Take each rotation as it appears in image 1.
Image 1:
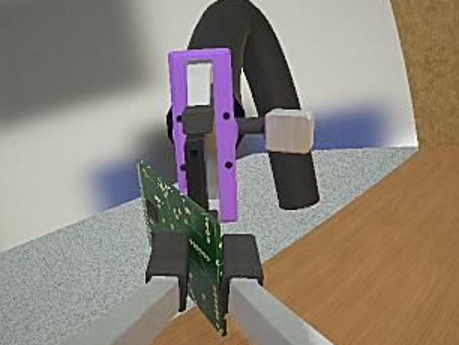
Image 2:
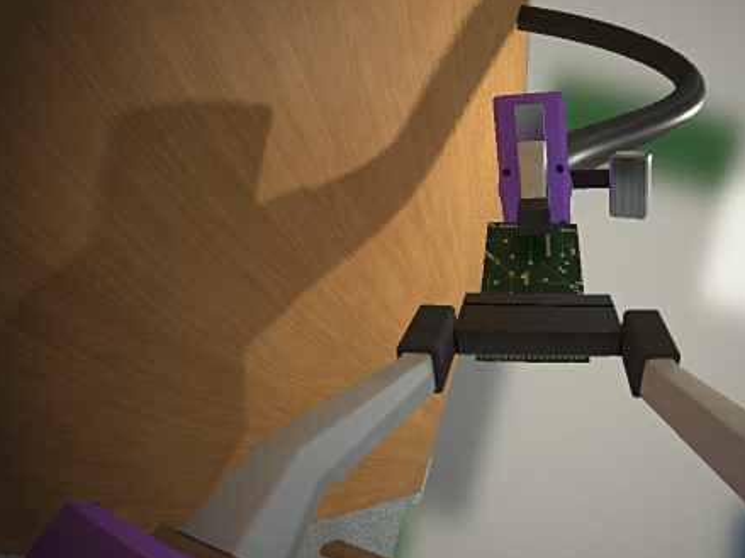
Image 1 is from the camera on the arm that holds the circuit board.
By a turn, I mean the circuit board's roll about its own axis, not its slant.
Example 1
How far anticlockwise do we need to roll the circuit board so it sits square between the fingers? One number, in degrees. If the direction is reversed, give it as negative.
-7
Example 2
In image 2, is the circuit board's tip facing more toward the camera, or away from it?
toward
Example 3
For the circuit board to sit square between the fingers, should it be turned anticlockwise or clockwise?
clockwise
